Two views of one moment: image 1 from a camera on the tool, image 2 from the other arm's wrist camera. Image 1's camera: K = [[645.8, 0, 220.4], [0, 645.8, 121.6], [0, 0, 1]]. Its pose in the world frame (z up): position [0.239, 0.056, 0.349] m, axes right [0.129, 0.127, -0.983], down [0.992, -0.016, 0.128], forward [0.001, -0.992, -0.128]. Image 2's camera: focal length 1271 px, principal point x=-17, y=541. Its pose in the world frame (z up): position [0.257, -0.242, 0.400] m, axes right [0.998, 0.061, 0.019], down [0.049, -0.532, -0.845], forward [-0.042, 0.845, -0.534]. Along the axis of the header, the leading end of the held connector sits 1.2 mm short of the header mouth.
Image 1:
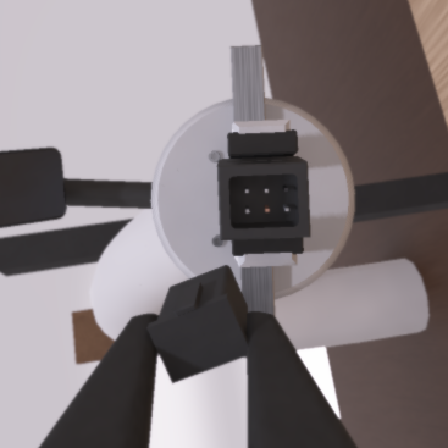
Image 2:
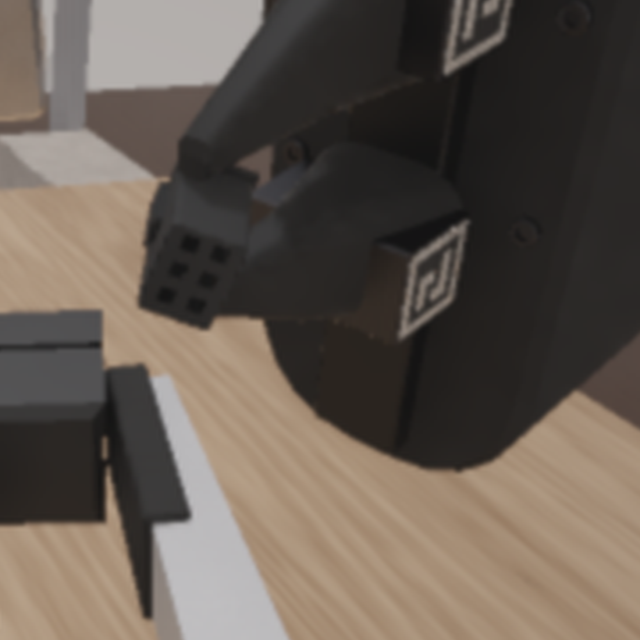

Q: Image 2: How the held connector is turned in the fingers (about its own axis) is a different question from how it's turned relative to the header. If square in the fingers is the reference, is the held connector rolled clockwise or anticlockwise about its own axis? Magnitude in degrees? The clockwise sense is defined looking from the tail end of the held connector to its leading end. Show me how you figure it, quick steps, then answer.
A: Across its leading end, its midline runs from x=152, y=266 to x=229, y=293
Square in the fingers, that would run from x=149, y=278 to x=232, y=281
So it's rolled about 20° anticlockwise
So: anticlockwise, 20 deg
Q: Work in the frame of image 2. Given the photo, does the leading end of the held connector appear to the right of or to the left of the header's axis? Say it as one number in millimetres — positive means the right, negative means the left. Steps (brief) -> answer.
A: Leading end at x=190, y=279, header at x=47, y=369
Gap along the axis ≈ 1.2 mm
Pushed straight in, it lands at x=191, y=284
Its miss has a component of 146.8 px to the right
Scale that way ≈ 7.39 px/mm
Offset = 146.8 / 7.39 = 19.9 mm
So: 19.9
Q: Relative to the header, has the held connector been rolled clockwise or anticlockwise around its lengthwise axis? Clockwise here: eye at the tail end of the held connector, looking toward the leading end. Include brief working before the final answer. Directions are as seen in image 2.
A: Across its leading end, its midline runs from x=152, y=266 to x=229, y=293
Matched to the header, that would run from x=149, y=278 to x=232, y=281
So it's rolled about 20° anticlockwise
So: anticlockwise
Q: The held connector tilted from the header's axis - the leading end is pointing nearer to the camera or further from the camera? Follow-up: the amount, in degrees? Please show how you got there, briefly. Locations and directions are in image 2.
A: Leading end at x=190, y=279
10 mm back along its center line: x=195, y=240
If it were straight, that would be at x=186, y=244
The difference has a component of 3.1 px nearer to the camera
At about 6.56 px/mm, that's 3.1 / 6.56 = 0.5 mm
Its tail end leans asin(0.5 / 10) = 3° that way, so its leading end points further from the camera
So: further, 3 deg
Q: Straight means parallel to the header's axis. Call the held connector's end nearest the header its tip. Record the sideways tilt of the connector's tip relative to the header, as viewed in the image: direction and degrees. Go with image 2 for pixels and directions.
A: Left, 7°
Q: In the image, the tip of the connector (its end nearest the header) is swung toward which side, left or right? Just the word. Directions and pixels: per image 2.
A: left
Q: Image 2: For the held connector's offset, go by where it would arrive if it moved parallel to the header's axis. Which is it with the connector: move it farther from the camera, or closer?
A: Move it farther from the camera, 12.2 mm.
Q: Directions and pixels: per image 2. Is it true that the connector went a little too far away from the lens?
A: No
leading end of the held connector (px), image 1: x=208, y=298
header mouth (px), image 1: x=263, y=201
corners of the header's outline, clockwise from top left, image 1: x=228, y=176, x=297, y=173, x=299, y=226, x=230, y=229
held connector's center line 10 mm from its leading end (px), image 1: x=203, y=318
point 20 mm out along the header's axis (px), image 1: x=269, y=215
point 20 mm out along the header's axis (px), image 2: x=50, y=297
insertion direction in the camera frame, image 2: [-0.06, 0.65, -0.76]
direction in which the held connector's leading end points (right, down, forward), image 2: [-0.18, 0.68, -0.71]
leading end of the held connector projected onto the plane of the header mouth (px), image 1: x=208, y=296
